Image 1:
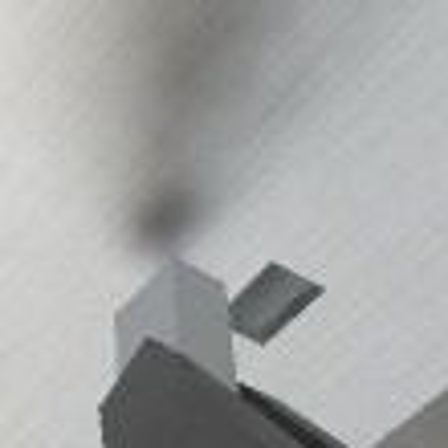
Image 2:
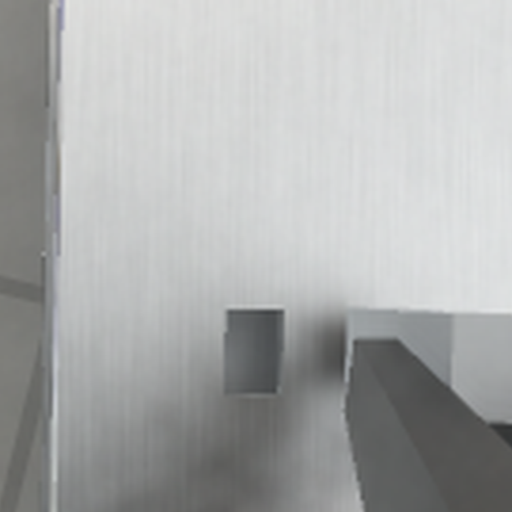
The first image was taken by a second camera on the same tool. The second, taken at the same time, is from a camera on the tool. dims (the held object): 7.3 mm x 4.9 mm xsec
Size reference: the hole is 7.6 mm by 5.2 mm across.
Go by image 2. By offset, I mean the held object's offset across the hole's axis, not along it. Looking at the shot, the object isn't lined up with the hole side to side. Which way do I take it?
Left
